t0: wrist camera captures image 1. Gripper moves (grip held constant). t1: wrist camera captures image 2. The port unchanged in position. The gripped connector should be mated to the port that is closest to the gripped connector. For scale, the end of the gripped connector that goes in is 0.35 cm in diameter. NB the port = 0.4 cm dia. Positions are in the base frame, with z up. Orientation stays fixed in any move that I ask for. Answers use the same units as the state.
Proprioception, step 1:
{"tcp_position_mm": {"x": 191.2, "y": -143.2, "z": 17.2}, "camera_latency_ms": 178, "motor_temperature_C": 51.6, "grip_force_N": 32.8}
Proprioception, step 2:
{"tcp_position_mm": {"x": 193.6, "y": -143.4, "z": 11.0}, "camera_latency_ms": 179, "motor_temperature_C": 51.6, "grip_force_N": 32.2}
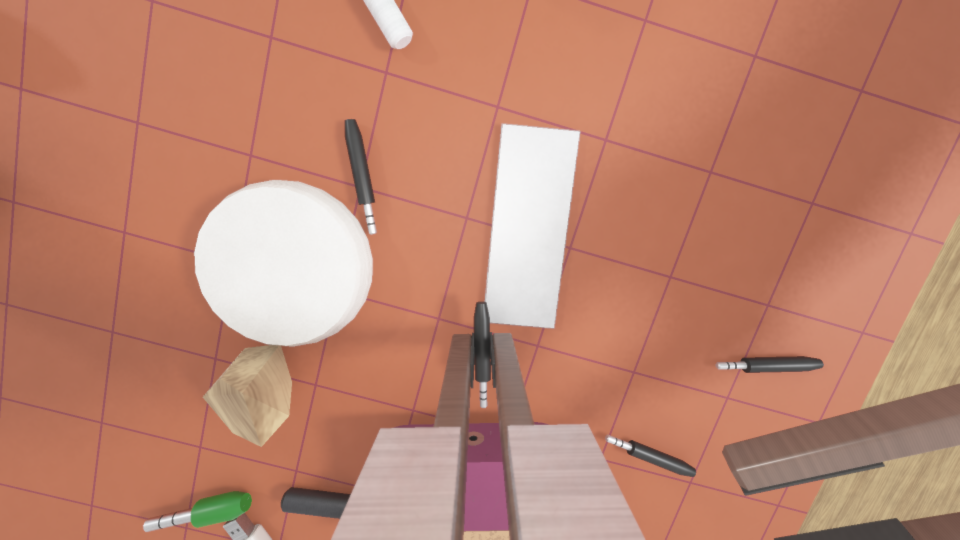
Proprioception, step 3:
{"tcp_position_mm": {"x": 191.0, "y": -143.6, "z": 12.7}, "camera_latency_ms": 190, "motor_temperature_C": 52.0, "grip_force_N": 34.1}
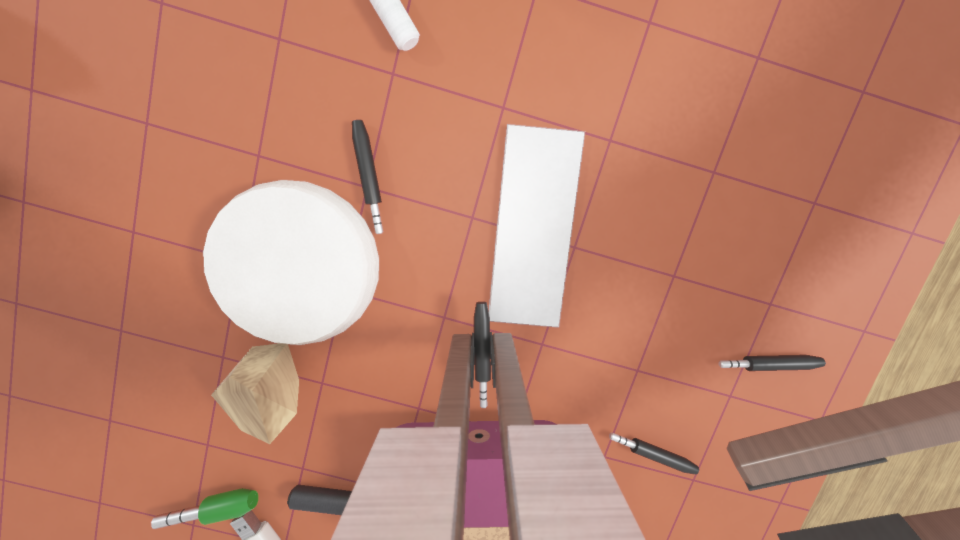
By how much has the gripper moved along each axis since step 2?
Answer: {"x": -2.6, "y": -0.2, "z": 1.7}

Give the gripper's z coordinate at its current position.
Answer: 12.7
